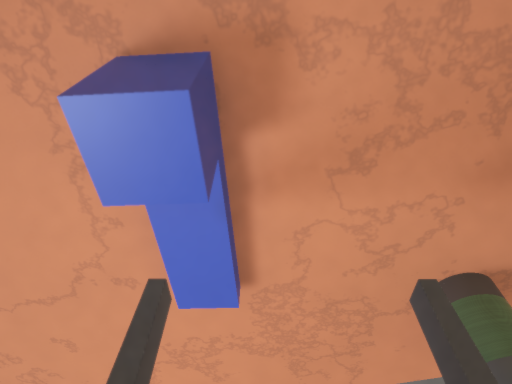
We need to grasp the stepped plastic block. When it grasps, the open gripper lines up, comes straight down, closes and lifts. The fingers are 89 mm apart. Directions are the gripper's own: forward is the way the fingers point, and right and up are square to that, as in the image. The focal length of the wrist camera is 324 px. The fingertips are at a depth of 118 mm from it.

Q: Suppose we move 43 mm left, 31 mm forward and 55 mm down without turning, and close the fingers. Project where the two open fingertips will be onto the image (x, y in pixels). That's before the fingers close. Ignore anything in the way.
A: (122, 305) and (284, 306)

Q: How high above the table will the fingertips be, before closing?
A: 21 mm

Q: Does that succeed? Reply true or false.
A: false

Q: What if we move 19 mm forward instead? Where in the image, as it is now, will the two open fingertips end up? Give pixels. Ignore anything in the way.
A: (179, 251) and (395, 251)

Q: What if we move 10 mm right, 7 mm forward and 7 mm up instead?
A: (197, 261) and (439, 262)
